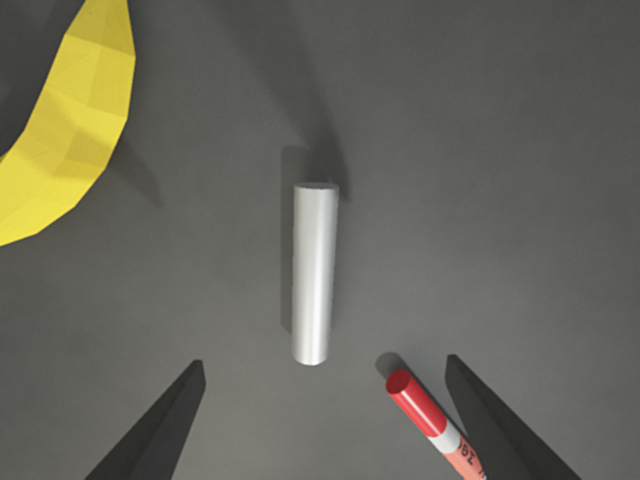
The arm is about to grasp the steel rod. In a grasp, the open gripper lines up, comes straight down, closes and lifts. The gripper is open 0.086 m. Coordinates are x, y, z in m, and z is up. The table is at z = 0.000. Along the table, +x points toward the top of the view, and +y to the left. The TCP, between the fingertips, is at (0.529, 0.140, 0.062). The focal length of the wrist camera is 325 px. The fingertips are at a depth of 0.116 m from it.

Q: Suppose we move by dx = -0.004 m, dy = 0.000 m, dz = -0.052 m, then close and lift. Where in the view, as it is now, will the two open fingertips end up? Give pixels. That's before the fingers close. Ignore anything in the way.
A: (240, 306) and (408, 302)

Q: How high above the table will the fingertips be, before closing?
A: 0.010 m

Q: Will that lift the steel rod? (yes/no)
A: yes
